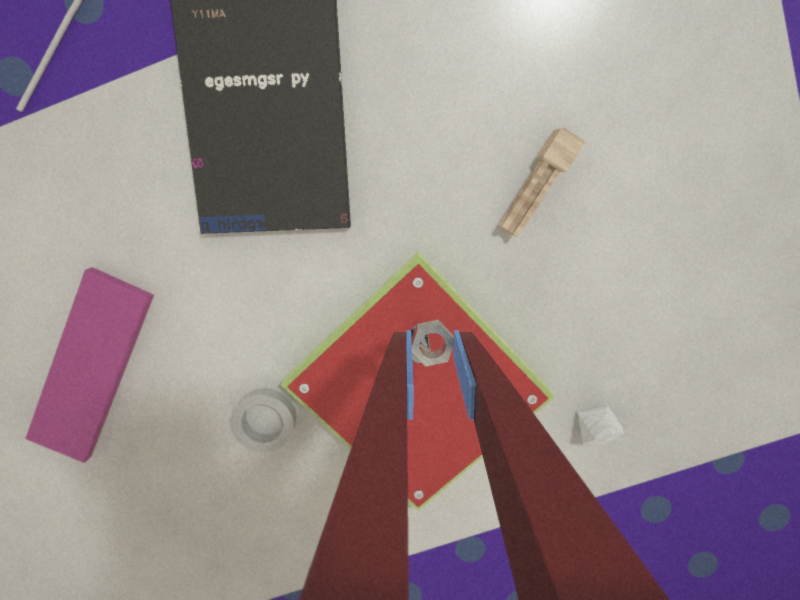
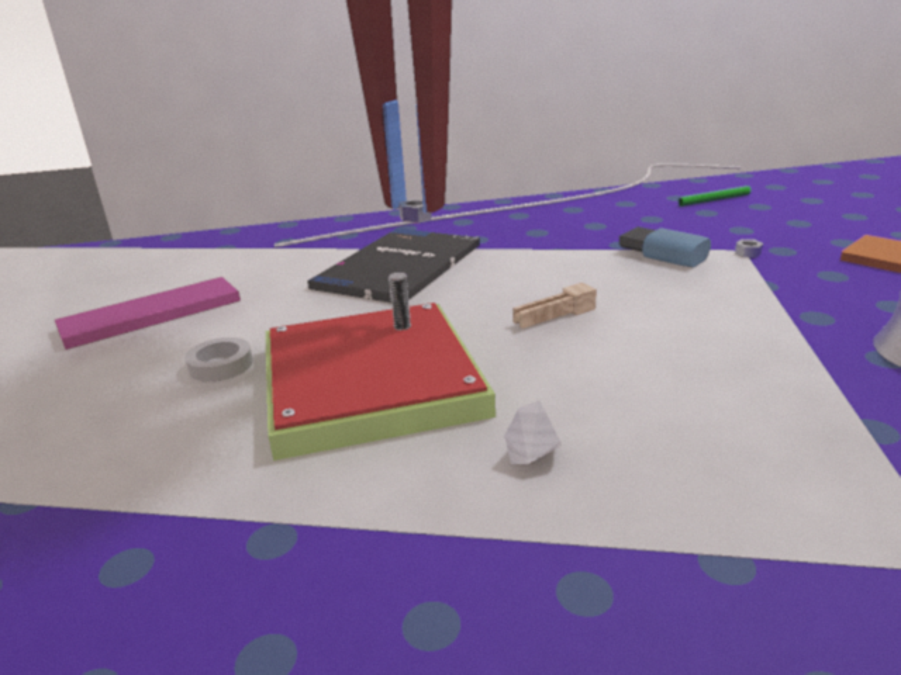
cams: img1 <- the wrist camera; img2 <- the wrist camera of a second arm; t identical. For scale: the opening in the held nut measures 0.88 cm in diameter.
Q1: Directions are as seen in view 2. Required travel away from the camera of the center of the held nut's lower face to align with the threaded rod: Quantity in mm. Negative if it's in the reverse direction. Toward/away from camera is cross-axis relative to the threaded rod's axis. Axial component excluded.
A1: -9.7

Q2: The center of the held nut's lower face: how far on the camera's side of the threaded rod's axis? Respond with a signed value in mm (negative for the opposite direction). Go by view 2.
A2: -9.7

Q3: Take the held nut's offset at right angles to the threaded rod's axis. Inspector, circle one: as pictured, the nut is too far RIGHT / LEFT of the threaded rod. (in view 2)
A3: Right

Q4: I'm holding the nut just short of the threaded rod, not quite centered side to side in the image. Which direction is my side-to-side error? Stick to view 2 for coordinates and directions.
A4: Rightward.

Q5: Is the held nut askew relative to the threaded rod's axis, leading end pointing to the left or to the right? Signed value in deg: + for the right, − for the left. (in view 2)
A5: -2
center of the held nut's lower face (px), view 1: [431, 339]
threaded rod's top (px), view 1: [420, 354]
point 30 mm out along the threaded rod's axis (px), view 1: [423, 386]
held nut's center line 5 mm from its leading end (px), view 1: [432, 344]
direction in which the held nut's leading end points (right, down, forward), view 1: [-0.02, -0.21, 0.98]
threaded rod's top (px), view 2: [397, 275]
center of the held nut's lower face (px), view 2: [415, 218]
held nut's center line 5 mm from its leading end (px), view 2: [415, 207]
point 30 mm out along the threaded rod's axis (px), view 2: [391, 208]
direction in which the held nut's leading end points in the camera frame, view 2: [0.02, 0.89, 0.45]
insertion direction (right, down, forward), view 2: [0.05, 0.89, 0.46]
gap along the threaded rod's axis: 22.2 mm
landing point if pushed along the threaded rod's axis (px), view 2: [419, 266]
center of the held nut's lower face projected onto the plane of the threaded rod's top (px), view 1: [428, 320]

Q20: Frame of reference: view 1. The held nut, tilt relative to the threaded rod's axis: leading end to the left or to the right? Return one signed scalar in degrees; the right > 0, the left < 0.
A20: -1

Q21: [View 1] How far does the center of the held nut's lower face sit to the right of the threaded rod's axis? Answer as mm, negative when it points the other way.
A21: 4.5
